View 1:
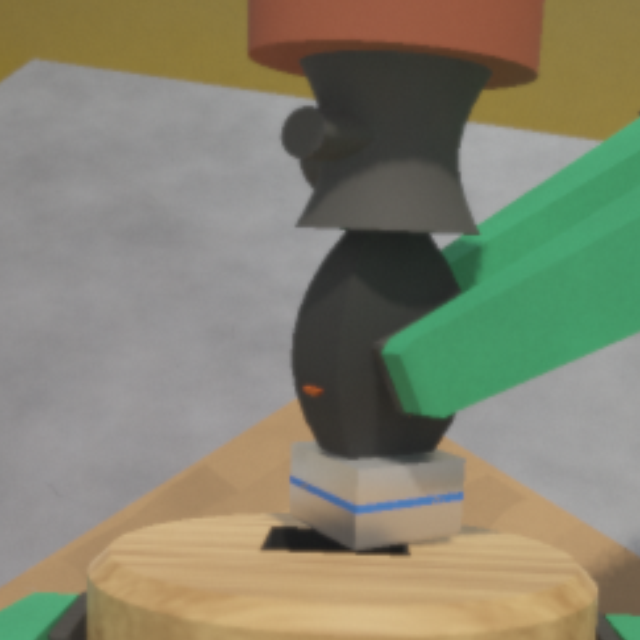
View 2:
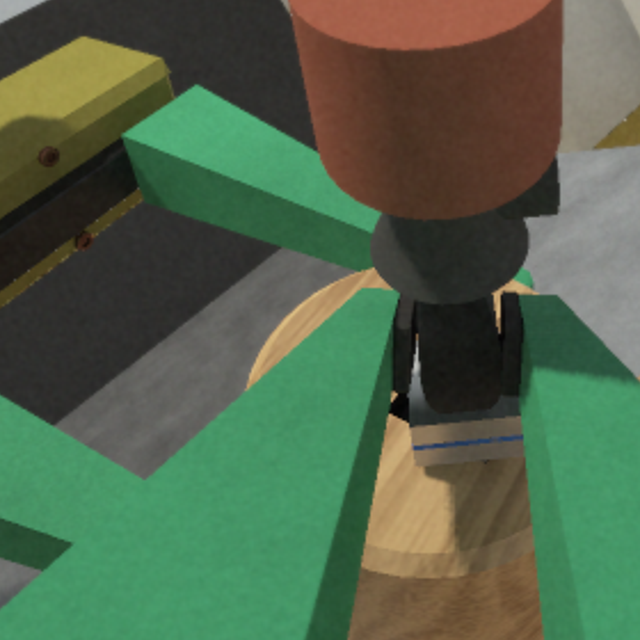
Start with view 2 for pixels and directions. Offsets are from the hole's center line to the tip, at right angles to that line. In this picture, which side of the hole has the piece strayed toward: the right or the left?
It has strayed toward the right.
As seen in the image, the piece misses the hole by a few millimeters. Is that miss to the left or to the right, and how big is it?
To the right, 1.0 mm
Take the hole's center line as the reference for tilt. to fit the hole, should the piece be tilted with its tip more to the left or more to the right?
left
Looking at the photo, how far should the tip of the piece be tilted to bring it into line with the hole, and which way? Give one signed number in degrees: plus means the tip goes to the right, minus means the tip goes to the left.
-7°
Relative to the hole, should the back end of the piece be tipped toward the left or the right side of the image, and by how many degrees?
Toward the right side, 7 degrees
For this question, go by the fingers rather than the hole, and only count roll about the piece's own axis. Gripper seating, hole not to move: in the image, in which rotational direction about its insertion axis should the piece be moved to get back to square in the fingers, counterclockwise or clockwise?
Clockwise
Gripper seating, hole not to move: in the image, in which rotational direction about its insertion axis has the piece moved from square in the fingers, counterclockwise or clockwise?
Counterclockwise
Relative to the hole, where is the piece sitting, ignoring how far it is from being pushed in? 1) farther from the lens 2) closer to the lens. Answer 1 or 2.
2
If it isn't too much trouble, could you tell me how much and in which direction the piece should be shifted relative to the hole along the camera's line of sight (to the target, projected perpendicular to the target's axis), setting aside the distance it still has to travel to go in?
5.7 mm away from the camera
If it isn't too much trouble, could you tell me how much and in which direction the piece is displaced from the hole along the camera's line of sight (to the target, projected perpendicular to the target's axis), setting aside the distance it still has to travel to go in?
5.7 mm toward the camera
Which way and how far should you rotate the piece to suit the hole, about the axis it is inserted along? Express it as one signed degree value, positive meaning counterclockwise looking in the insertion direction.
-33°
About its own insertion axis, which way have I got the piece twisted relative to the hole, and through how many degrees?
Counterclockwise, through 33 degrees.
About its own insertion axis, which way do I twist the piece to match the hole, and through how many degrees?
Clockwise, through 33 degrees.
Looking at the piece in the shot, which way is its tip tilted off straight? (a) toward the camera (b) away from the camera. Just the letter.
a
